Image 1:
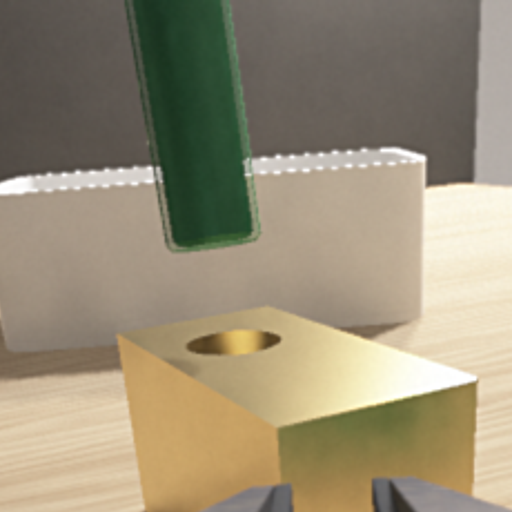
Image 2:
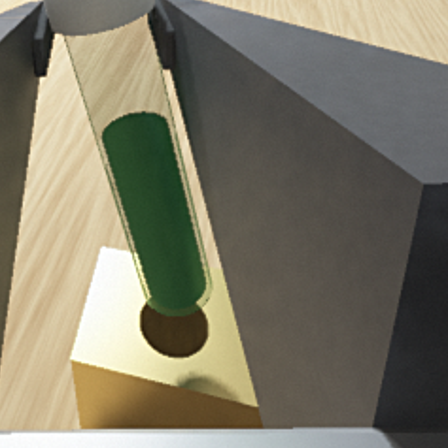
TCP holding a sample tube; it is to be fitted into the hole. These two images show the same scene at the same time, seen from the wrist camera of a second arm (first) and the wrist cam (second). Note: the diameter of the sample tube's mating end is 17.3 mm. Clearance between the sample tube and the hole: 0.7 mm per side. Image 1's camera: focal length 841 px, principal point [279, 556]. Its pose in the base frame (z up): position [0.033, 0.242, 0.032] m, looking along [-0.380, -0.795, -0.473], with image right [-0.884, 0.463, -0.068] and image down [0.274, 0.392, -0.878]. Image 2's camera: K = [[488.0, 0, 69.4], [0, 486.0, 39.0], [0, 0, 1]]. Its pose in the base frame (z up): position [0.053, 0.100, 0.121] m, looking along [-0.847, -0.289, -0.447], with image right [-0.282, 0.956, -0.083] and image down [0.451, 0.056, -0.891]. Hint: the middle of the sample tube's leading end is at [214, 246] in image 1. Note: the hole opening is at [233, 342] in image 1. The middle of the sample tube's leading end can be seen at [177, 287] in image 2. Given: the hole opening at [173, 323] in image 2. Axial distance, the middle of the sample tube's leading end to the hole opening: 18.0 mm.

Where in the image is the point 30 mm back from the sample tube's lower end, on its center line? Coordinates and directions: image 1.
[186, 60]

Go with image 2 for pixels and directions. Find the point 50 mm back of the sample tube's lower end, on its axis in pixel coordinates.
[131, 120]

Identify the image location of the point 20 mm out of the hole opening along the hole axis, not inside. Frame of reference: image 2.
[174, 273]

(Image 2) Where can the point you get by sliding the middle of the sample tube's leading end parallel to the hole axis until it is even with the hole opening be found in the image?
[176, 332]

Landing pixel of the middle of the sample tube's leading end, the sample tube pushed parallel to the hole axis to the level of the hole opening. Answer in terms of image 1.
[224, 345]

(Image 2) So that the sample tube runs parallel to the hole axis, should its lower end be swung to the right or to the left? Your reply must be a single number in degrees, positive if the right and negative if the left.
-11.8

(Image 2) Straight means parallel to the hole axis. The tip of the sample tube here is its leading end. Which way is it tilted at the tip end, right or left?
right

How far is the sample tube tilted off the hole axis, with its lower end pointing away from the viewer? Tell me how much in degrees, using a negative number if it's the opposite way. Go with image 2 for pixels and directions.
-2.5

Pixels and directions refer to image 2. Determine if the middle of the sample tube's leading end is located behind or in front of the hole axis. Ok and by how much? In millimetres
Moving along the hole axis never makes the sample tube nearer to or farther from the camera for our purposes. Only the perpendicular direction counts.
In front, 2.4 mm

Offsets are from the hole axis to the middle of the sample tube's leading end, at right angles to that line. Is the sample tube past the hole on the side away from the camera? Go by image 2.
No

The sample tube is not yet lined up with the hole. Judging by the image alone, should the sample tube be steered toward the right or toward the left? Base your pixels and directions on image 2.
Toward the left

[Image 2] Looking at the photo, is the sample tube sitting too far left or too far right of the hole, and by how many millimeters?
Too far right, 0.9 mm

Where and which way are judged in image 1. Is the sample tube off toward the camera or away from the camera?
toward the camera
